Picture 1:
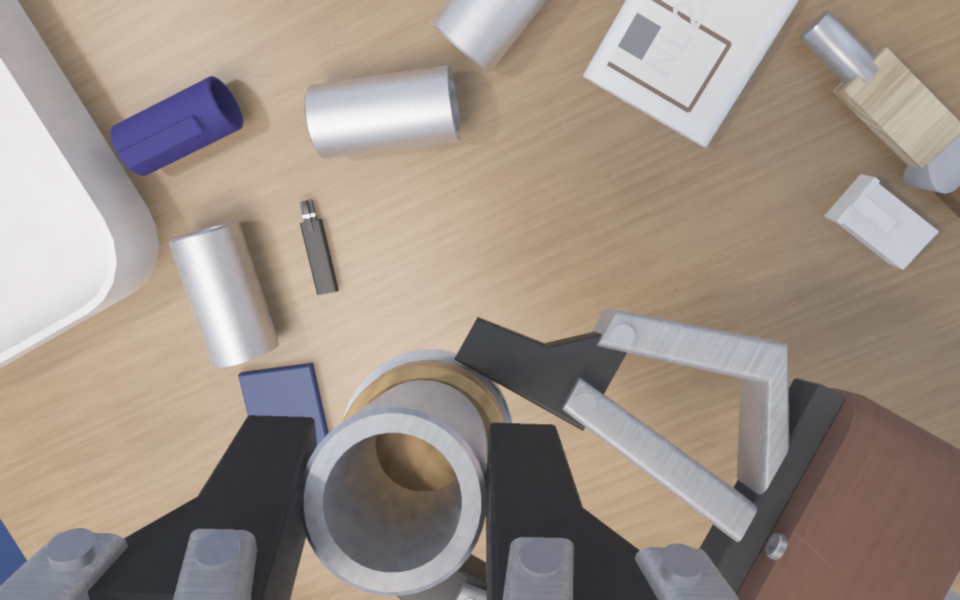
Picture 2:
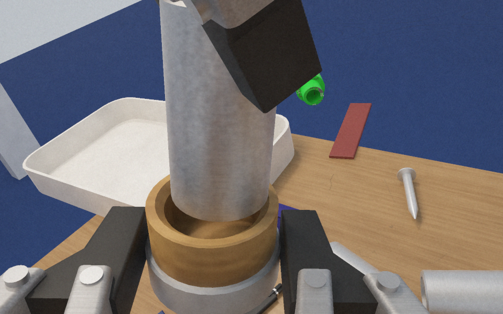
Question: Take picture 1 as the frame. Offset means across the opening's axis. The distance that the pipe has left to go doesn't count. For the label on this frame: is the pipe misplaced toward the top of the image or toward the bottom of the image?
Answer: Top

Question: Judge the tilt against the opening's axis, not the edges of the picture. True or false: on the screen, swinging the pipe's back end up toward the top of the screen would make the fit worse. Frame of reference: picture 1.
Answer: True

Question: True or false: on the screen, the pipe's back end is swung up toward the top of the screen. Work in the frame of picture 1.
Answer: True
